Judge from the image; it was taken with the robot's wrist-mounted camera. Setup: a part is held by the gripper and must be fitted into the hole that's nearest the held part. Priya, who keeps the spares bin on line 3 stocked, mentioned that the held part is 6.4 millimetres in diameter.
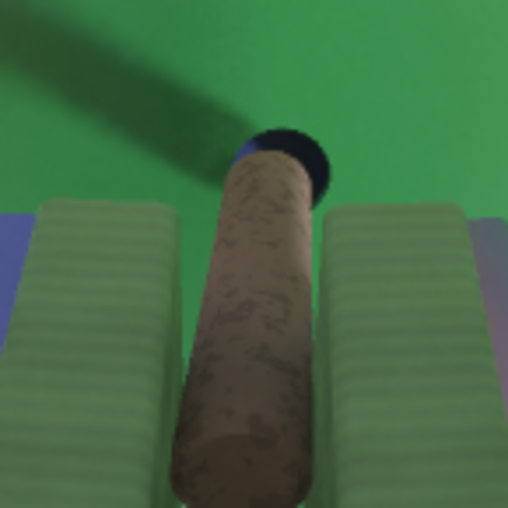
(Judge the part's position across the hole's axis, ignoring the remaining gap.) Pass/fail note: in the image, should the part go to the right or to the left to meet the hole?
To the right
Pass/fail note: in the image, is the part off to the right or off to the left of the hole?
Off to the left
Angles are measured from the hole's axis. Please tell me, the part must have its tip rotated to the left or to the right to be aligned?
To the left.
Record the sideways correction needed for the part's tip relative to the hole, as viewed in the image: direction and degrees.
Left, 2.0°
